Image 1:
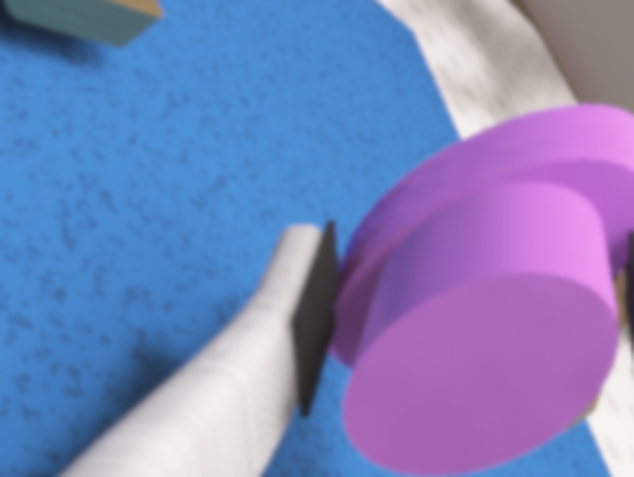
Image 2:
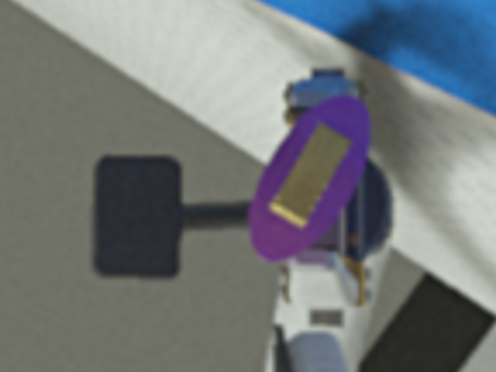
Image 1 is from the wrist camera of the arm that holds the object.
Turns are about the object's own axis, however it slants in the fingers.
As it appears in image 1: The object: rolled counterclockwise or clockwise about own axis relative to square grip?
Counterclockwise

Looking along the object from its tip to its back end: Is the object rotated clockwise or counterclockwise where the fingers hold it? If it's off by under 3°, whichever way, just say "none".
Clockwise

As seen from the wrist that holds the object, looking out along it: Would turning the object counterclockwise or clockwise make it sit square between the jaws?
Clockwise
